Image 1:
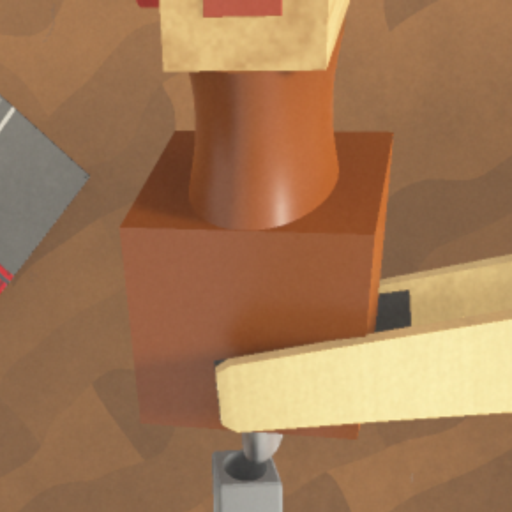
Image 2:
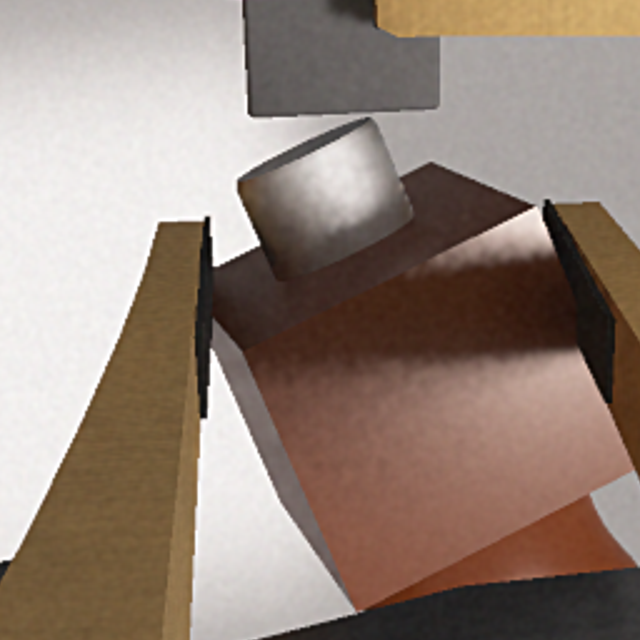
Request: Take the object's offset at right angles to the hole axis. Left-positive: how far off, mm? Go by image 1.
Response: -3 mm
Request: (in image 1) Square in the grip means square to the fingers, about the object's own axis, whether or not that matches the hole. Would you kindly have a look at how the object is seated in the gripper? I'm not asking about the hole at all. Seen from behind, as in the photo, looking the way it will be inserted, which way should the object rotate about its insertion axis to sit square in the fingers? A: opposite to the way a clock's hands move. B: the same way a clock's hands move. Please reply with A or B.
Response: A
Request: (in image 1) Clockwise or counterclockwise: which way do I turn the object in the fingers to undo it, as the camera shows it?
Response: counterclockwise
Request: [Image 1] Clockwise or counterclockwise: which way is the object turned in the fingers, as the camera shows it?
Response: clockwise
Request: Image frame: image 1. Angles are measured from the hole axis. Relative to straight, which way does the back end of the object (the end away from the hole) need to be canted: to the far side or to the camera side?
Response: Far side
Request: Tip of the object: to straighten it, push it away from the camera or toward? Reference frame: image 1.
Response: Toward
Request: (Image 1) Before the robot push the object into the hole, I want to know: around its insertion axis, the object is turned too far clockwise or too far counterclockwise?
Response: Too far clockwise
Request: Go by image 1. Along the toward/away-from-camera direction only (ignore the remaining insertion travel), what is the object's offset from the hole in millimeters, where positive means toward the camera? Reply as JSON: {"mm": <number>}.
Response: {"mm": -4}
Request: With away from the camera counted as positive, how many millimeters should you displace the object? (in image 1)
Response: -4 mm
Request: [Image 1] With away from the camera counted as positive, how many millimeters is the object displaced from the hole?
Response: 4 mm
